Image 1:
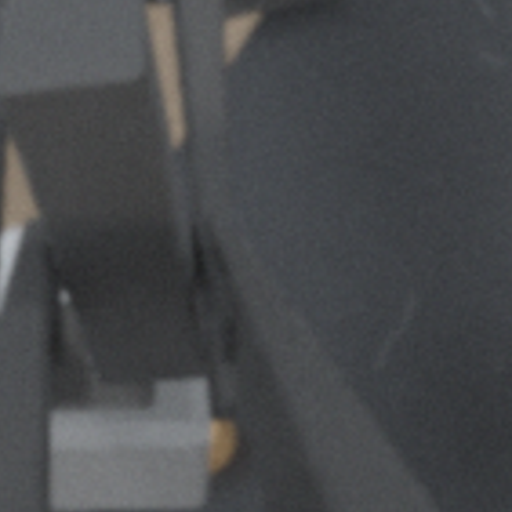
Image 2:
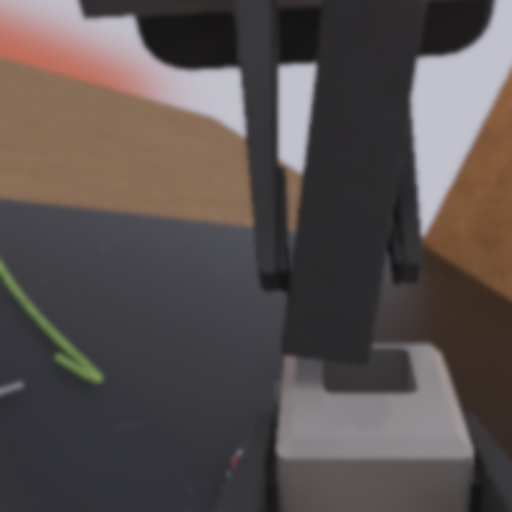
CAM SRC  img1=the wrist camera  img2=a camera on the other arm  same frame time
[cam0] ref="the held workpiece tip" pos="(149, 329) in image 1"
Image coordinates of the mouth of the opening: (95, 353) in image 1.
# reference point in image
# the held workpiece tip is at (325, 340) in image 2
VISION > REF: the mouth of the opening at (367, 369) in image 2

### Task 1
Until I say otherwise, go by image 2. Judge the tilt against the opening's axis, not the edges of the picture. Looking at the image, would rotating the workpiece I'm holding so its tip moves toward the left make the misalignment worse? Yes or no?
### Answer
Yes
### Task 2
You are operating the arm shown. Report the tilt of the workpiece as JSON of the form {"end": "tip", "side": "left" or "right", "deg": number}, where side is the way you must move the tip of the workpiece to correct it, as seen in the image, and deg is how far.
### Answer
{"end": "tip", "side": "right", "deg": 7.2}
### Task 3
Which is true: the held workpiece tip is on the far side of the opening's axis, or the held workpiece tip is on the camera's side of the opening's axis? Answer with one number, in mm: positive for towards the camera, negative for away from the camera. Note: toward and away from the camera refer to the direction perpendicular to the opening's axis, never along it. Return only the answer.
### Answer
1
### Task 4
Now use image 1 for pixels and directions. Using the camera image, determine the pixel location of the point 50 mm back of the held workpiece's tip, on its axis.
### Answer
(83, 81)
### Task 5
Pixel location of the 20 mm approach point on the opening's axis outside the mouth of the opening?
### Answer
(88, 272)
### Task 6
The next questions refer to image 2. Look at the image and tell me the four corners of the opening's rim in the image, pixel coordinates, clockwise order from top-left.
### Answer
(322, 348), (408, 348), (419, 393), (322, 393)
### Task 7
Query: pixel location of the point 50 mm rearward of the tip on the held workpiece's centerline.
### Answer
(367, 43)
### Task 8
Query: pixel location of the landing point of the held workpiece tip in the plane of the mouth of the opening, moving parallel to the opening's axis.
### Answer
(325, 370)
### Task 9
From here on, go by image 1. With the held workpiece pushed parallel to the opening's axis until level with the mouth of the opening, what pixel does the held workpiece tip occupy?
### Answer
(150, 350)
